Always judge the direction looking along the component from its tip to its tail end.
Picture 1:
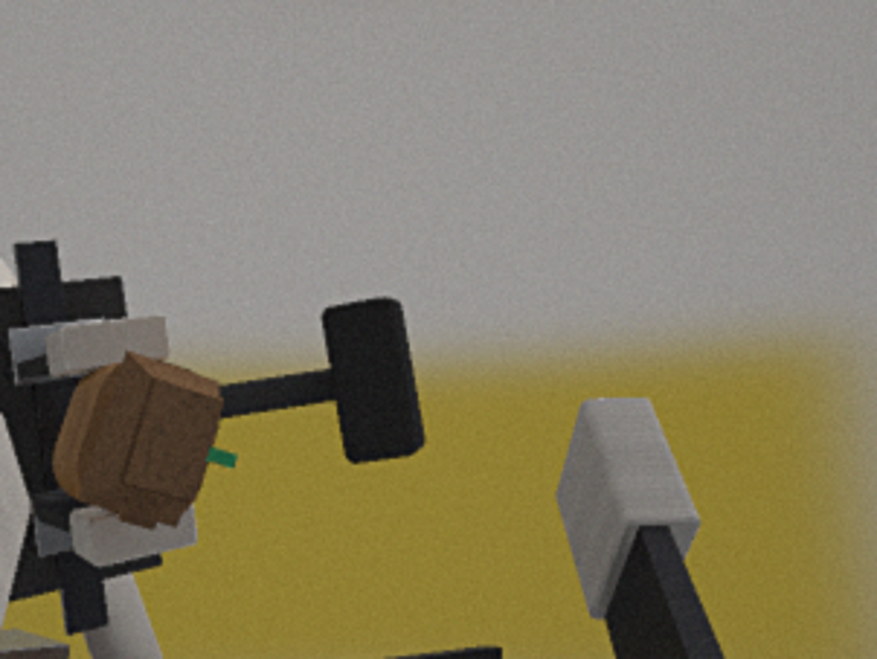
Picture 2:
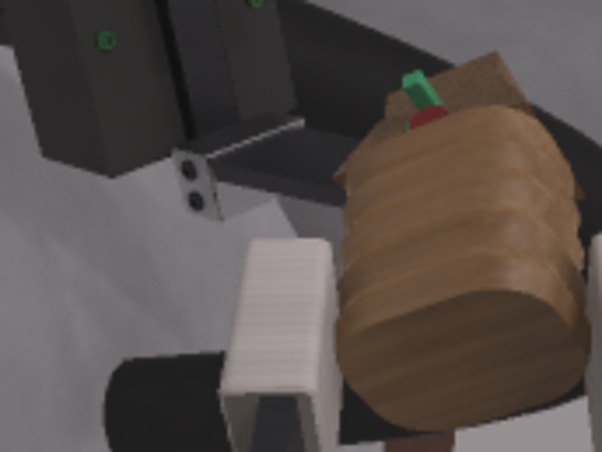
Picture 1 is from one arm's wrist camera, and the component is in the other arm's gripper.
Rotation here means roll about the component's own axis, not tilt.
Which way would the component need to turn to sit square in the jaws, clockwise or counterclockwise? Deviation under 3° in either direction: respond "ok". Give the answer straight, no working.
counterclockwise
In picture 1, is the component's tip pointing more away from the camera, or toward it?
toward
